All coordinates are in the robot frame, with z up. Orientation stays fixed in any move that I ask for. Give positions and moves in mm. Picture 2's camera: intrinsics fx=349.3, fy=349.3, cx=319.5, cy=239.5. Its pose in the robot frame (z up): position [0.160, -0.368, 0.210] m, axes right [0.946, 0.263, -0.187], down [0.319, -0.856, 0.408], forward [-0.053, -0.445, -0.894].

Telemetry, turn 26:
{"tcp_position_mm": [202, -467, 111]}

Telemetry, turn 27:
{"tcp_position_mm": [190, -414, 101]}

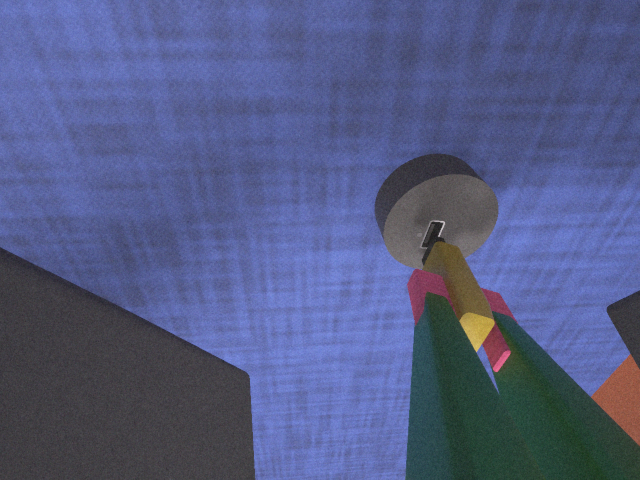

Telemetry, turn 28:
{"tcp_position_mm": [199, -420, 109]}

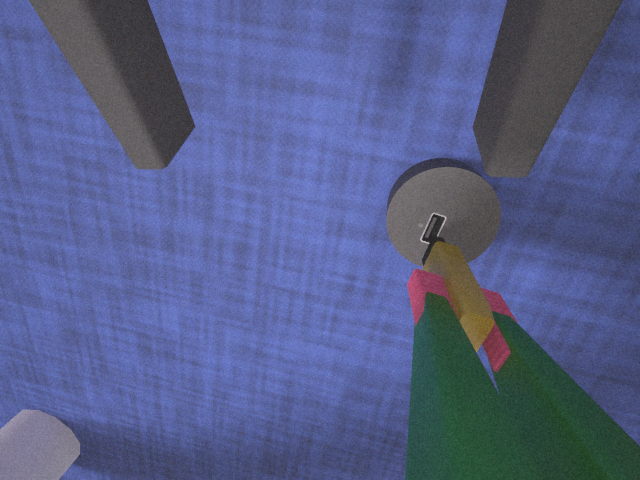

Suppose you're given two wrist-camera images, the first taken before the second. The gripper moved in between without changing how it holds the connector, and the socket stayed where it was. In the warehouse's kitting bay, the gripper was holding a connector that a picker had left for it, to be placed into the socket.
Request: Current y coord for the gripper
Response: -420 mm

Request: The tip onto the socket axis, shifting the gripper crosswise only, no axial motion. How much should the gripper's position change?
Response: [-1, 5, 0]

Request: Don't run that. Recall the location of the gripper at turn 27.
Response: [190, -414, 101]
